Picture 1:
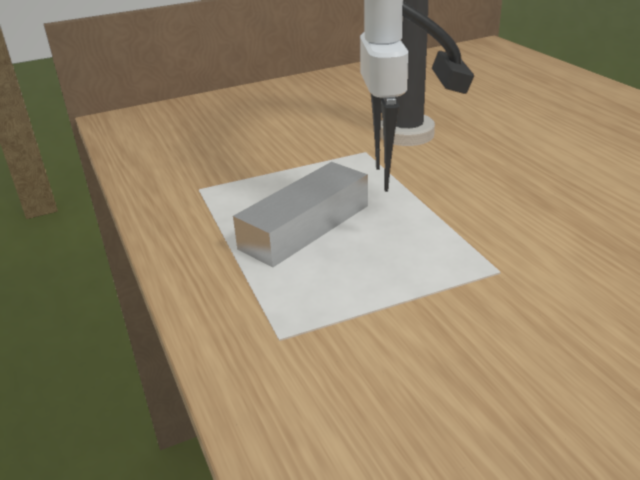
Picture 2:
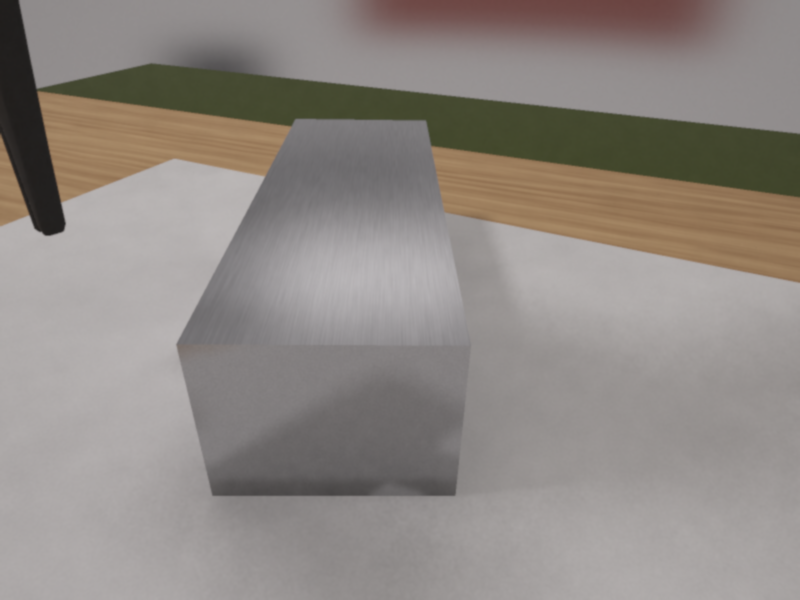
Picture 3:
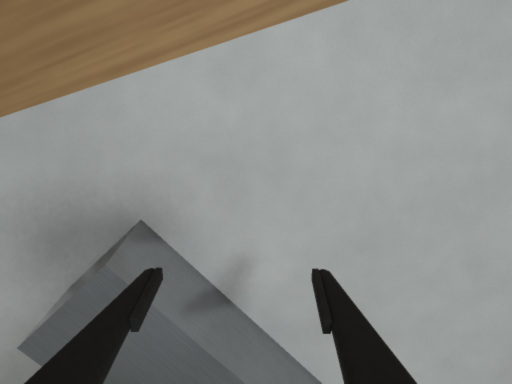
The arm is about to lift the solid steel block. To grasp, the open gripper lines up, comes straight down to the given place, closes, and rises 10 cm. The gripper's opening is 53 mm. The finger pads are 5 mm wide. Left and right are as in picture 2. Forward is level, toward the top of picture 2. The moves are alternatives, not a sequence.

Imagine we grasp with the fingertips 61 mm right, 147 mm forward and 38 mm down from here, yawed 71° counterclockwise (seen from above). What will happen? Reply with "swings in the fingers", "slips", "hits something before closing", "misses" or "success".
slips

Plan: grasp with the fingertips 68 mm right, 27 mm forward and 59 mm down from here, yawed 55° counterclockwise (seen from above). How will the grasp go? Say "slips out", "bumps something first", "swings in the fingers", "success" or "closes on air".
bumps something first

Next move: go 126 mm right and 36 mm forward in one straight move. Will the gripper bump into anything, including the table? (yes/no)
no
